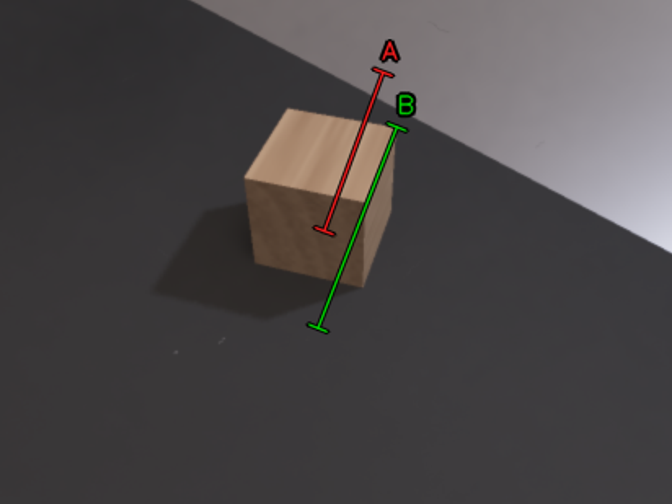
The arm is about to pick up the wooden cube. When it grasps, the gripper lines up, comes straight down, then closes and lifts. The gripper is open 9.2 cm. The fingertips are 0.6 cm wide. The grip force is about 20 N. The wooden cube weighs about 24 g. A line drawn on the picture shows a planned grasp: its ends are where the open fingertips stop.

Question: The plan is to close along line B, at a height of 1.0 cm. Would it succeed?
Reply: Yes.
